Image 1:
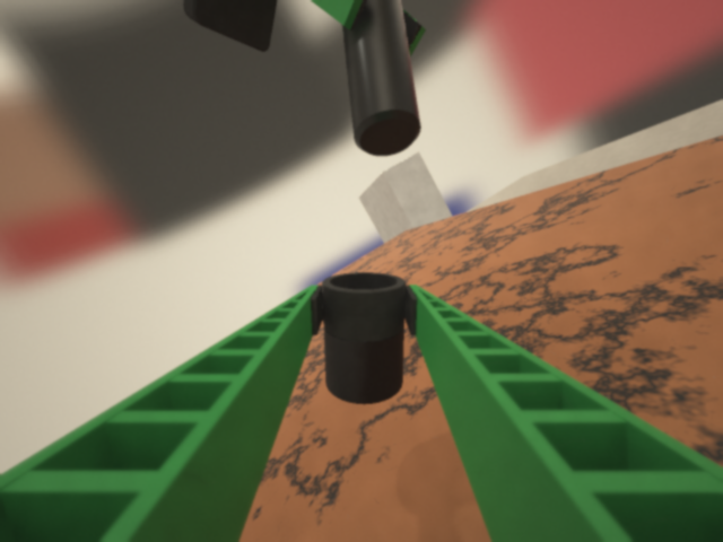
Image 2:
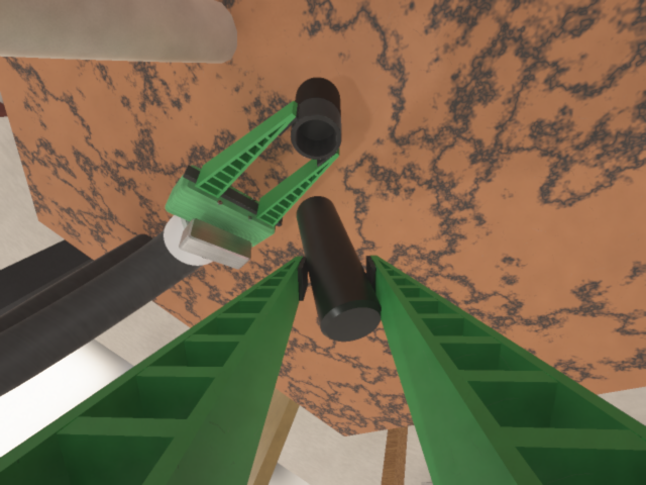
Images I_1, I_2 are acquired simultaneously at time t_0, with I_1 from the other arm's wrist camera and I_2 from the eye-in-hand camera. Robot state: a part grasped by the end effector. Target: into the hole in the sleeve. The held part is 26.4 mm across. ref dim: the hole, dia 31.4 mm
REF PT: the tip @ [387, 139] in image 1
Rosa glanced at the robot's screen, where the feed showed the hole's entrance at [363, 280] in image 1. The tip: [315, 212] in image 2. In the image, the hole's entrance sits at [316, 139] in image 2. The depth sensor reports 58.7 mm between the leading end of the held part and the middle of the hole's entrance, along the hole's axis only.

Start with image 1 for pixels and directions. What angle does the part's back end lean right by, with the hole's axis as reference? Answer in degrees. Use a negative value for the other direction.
-6
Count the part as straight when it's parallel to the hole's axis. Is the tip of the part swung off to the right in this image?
Yes.
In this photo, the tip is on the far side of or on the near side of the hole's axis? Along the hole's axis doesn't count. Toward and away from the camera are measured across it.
Near side
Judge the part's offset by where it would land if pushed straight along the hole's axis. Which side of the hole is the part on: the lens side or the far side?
the lens side
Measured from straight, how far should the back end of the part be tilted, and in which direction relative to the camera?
23°, toward the camera
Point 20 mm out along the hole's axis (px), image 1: [363, 237]
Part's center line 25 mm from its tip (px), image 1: [380, 85]
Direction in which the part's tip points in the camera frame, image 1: [0.10, 0.98, -0.19]
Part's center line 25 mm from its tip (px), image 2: [322, 234]
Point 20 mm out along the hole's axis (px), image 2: [315, 157]
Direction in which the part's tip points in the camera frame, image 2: [-0.20, -0.61, 0.77]
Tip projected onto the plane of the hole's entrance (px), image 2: [317, 153]
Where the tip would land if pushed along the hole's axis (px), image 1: [386, 284]
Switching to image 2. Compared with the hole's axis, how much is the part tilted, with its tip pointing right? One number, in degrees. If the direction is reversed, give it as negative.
-11
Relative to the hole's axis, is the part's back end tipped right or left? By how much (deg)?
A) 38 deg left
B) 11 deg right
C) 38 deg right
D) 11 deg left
B
